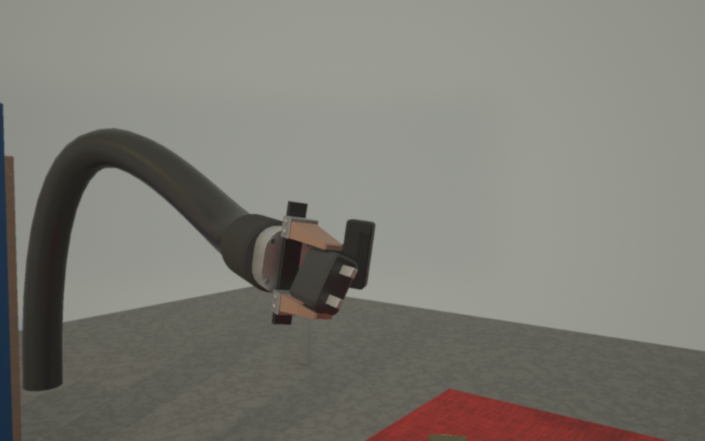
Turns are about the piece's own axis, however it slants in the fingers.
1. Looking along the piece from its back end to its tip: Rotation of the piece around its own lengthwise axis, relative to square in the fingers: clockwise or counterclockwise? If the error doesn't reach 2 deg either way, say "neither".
counterclockwise

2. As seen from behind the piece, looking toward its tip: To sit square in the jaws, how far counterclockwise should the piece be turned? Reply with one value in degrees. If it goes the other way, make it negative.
-19

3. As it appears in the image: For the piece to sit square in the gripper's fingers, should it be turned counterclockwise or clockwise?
counterclockwise

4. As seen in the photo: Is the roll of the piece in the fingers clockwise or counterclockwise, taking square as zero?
clockwise

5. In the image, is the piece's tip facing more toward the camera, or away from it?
toward
